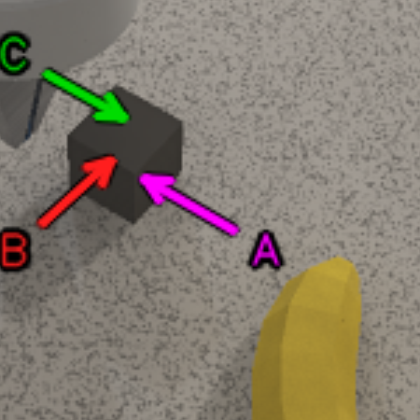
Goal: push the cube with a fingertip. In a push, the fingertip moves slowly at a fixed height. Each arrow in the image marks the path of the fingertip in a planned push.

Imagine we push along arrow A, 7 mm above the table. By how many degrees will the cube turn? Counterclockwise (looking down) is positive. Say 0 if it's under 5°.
0
